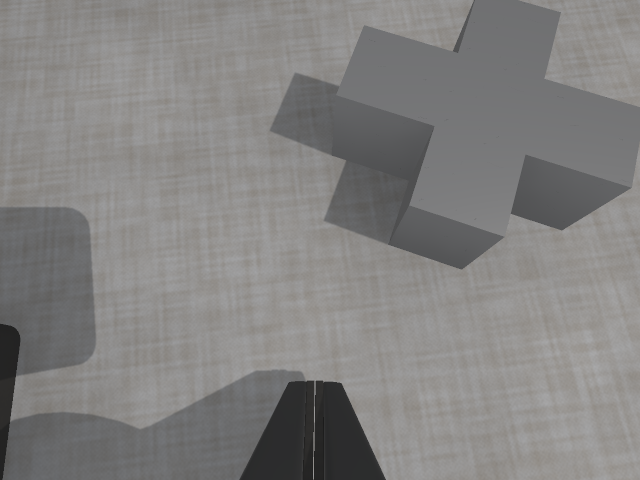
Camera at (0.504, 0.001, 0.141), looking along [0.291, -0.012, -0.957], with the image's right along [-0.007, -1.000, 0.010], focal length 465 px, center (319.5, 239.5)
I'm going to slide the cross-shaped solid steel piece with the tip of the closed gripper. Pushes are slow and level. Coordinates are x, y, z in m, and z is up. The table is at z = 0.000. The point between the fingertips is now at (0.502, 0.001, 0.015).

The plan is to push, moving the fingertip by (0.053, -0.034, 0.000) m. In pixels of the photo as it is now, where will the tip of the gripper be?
(431, 199)

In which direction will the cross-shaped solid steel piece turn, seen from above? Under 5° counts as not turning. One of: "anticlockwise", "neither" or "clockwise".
neither
